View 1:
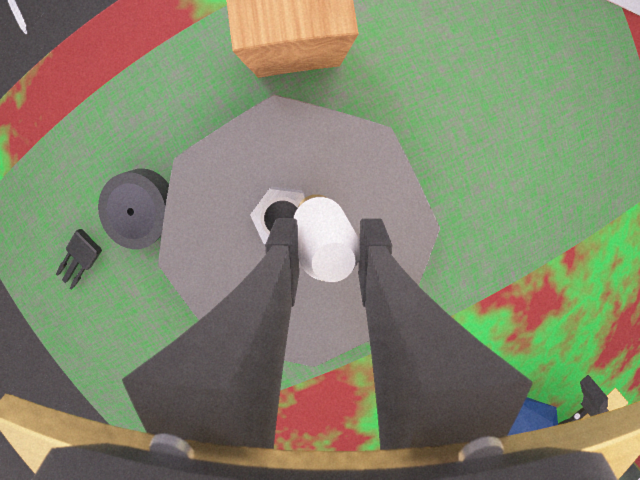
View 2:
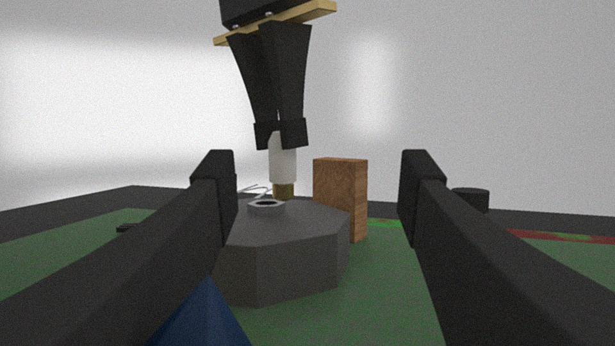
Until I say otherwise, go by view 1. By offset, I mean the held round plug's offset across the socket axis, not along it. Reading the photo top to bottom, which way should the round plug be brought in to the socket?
Toward the bottom
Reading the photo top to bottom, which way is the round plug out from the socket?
Toward the top
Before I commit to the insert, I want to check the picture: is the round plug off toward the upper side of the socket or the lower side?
It's off toward the upper side in the picture.
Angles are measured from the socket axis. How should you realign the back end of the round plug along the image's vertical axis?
Tilt it up
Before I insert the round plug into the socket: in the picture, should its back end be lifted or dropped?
Lifted
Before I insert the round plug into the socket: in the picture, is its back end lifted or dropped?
Dropped
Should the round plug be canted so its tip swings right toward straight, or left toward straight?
Right
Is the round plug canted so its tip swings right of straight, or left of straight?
Left
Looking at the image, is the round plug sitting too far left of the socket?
No
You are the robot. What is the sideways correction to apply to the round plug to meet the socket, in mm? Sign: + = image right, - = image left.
-14.0 mm
